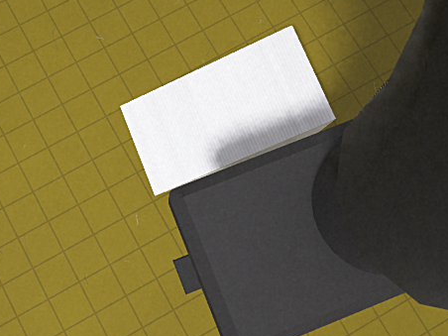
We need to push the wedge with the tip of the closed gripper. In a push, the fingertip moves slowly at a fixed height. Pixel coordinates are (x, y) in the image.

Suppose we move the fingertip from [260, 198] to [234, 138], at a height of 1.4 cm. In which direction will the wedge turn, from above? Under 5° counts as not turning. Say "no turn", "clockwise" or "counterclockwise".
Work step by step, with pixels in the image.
In the image, it goes mostly up.
The center of mass is at [243, 106].
The push's line passes left of the center of mass.
Pushing up, left of the center of mass, turns it clockwise.
Answer: clockwise
